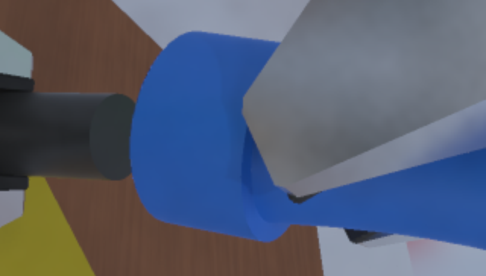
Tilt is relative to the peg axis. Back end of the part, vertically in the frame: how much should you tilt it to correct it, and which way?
7°, up
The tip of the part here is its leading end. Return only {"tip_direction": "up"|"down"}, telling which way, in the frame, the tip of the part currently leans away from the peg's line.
{"tip_direction": "up"}
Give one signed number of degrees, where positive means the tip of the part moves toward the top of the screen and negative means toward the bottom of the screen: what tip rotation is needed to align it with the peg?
-7
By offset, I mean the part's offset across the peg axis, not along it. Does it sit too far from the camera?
No.
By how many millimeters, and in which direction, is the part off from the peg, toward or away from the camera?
4.1 mm toward the camera
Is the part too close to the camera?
Yes.
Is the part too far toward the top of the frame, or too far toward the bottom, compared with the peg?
Too far toward the top
